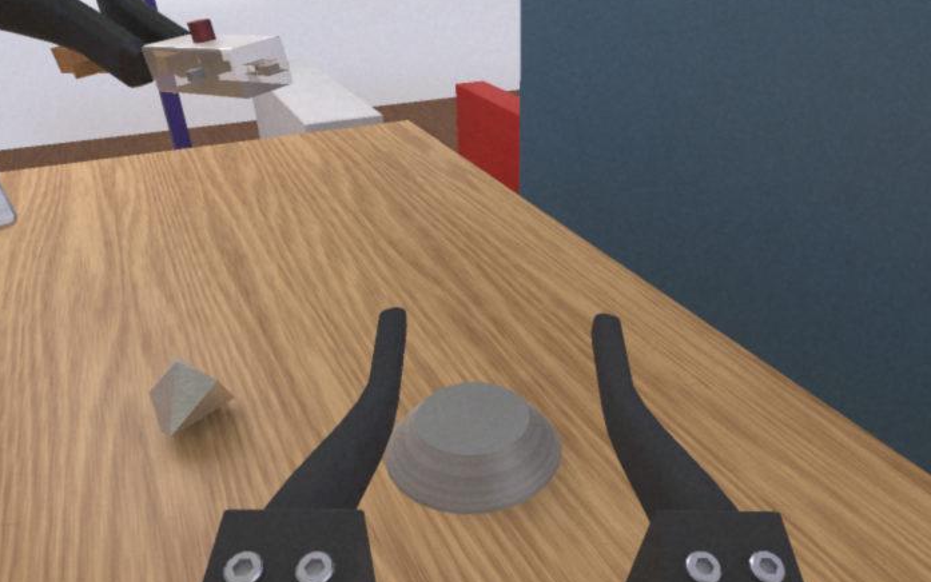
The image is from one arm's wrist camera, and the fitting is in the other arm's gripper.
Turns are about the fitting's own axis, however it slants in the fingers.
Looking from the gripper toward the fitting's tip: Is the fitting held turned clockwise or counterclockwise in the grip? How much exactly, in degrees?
Clockwise, 4.3°
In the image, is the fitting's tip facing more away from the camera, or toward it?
Toward
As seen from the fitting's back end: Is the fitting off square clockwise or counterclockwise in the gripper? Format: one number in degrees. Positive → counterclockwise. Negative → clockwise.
-4.3
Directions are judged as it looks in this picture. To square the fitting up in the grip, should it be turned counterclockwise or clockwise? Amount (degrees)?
Clockwise, 4.3°
